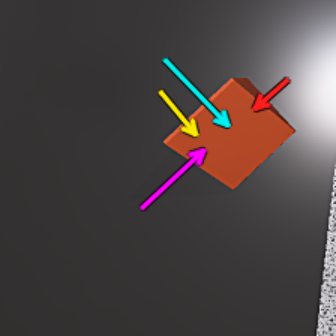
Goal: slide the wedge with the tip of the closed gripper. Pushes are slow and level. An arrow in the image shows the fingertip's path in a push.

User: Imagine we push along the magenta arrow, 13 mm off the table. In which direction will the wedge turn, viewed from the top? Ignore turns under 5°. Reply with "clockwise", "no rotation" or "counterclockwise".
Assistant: no rotation
